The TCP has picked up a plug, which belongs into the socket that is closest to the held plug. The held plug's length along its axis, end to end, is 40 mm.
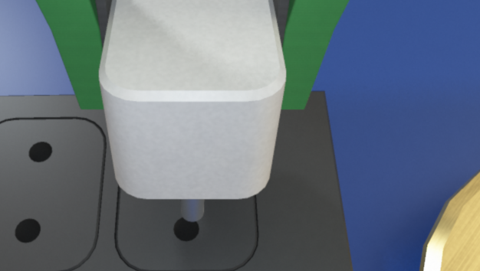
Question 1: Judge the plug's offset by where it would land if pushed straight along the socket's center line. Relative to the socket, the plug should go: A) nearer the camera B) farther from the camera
B
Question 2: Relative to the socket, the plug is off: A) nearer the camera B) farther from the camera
A
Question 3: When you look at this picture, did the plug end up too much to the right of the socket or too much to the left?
right
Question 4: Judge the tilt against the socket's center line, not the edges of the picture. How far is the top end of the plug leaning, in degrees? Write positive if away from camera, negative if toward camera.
+13°
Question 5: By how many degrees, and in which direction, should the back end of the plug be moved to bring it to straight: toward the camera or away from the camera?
13°, toward the camera
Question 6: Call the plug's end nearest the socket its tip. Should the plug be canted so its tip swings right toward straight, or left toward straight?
Right
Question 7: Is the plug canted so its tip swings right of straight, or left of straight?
Left
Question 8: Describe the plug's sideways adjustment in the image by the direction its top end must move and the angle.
Left, 2°
